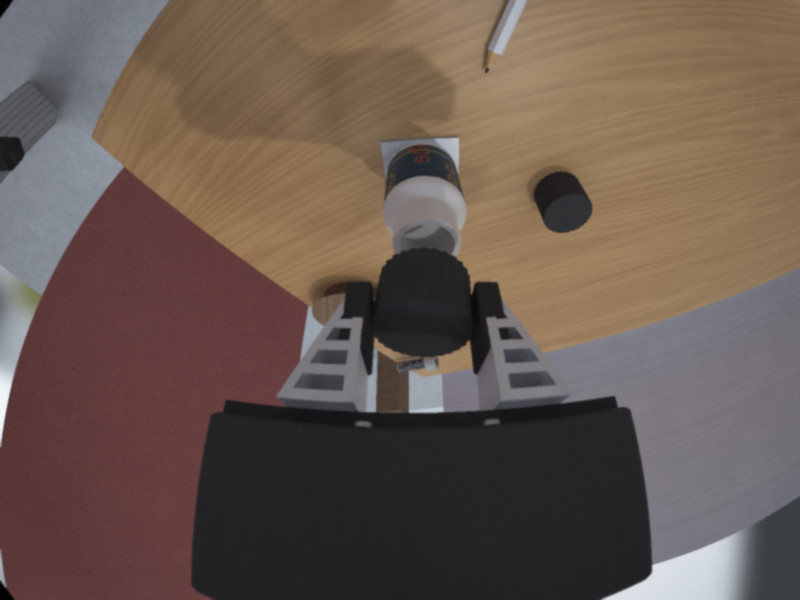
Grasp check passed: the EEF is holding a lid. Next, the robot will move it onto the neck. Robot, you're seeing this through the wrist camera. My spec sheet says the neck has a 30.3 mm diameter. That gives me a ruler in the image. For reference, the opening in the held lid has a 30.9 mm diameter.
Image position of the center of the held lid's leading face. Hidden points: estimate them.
[424, 281]

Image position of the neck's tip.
[426, 246]

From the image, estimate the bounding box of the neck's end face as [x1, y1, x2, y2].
[393, 220, 459, 268]

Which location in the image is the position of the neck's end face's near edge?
[425, 220]

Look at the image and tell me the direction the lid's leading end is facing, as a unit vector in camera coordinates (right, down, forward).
[0.08, -0.76, 0.64]

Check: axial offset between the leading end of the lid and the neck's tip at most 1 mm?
No

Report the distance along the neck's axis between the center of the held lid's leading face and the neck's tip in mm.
21.3 mm

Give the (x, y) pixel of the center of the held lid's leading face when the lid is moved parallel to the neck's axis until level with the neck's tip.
[423, 244]

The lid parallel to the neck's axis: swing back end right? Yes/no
Yes

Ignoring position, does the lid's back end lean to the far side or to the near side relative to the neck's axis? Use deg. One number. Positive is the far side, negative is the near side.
-3

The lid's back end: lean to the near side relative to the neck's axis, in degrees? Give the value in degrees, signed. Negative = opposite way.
3

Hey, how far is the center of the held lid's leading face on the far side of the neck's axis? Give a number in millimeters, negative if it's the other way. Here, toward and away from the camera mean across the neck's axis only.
-1.1

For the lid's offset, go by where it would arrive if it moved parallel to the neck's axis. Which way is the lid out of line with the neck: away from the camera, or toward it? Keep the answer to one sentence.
It is out of line toward the camera.
